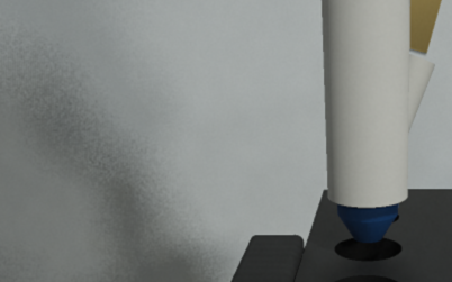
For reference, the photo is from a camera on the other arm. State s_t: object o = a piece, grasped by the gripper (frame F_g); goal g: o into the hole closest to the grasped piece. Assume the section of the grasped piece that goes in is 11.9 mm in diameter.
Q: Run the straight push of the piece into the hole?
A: Yes. It's lined up and straight, so push it straight in.
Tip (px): (368, 237)
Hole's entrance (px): (368, 248)
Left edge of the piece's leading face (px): (353, 237)
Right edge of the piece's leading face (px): (382, 237)
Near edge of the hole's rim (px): (368, 261)
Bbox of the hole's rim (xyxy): [334, 236, 401, 261]
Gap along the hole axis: 2 mm
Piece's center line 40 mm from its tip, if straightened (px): (365, 25)
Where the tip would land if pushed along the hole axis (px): (368, 248)
